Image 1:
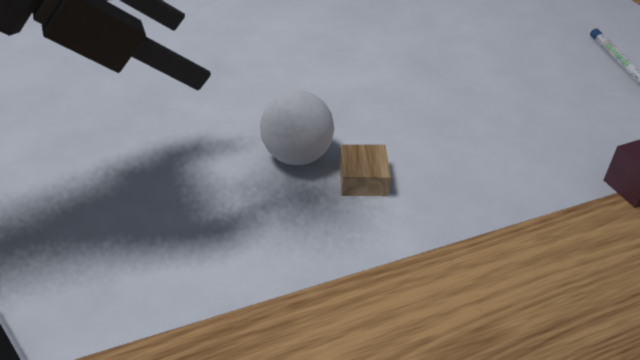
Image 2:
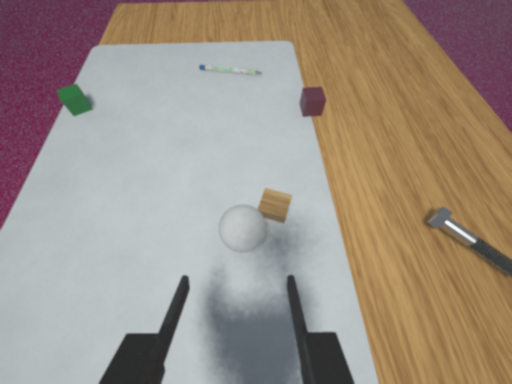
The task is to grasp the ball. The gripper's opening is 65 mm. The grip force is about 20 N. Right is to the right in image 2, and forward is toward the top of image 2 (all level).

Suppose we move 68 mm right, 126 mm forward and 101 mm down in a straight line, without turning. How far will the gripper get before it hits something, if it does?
About 82 mm
